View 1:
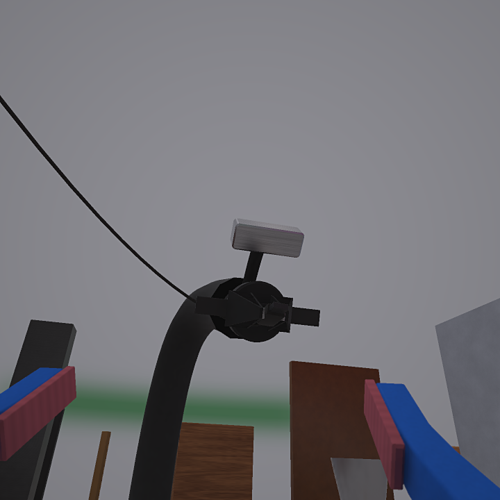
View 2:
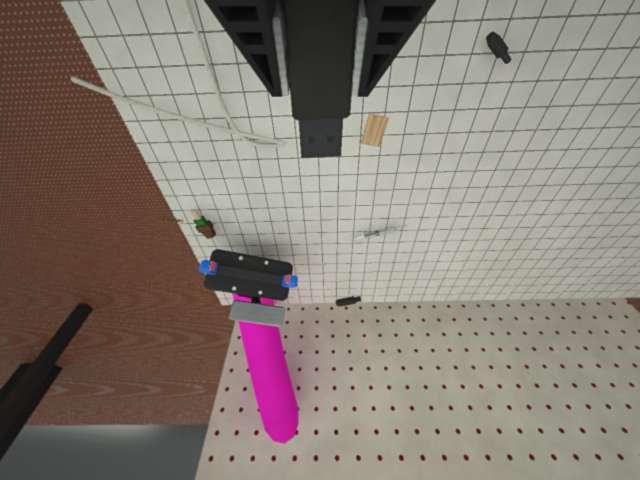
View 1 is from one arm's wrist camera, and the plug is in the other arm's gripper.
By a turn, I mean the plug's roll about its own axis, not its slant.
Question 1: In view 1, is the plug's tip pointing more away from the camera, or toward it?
Toward
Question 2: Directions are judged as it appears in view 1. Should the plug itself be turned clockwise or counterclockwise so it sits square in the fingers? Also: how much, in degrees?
Counterclockwise, 5 degrees
